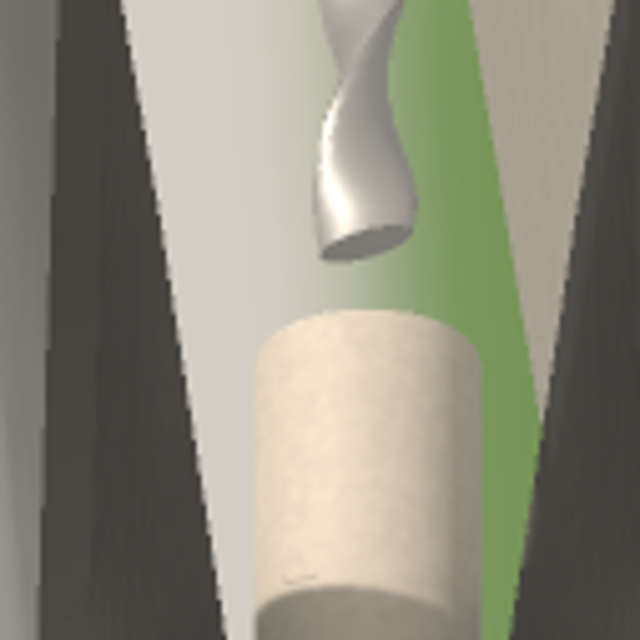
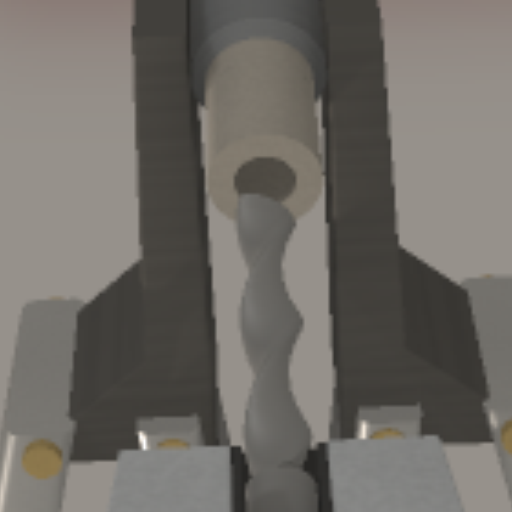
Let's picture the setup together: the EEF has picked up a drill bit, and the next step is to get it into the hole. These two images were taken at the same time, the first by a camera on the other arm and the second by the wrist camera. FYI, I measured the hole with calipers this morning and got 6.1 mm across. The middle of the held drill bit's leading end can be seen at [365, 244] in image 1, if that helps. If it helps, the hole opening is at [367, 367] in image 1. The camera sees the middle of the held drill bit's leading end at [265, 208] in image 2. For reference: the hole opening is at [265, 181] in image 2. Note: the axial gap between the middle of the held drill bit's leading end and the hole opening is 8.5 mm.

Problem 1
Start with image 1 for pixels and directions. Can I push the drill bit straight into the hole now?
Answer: No. Move the drill bit 3 mm nearer to the camera. Then slide it straight in.
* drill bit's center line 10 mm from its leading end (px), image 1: [365, 66]
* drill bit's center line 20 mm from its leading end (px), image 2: [273, 352]
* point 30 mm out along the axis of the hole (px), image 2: [277, 392]
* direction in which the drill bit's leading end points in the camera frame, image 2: [0.02, -0.58, 0.81]
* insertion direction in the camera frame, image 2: [0.02, -0.58, 0.81]
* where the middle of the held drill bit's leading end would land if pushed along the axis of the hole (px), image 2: [262, 154]
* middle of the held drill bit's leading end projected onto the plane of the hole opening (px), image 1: [365, 398]
